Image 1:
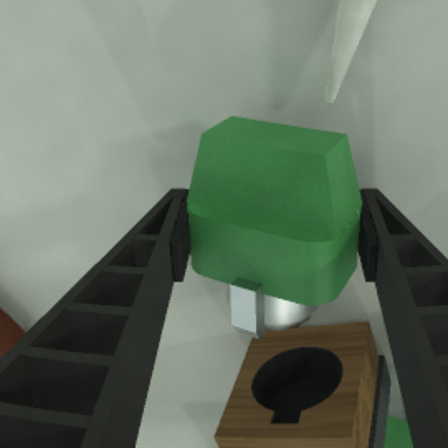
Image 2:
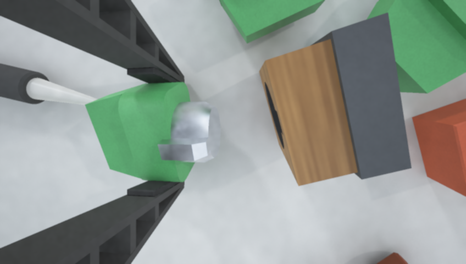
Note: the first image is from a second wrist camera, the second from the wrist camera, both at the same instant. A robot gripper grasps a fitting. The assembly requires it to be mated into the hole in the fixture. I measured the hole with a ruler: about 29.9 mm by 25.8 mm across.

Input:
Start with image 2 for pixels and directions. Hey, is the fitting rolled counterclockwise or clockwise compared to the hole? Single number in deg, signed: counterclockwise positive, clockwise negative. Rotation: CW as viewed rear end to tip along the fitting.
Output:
-12.7

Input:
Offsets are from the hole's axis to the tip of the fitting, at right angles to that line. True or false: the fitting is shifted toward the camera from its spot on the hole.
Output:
False

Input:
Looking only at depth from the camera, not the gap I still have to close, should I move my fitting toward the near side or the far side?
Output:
Toward the near side.

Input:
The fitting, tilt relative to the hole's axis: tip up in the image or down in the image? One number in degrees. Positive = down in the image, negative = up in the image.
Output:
15.6
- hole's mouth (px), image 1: (296, 377)
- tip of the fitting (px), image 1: (274, 306)
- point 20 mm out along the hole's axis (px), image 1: (277, 327)
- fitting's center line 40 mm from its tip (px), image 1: (274, 170)
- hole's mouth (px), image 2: (274, 115)
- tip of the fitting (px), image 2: (215, 132)
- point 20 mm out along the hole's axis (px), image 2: (225, 129)
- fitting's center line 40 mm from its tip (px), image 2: (128, 132)
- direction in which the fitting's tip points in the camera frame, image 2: [0.99, 0.00, -0.16]
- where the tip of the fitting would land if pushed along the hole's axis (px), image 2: (273, 115)
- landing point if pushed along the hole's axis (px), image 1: (297, 369)
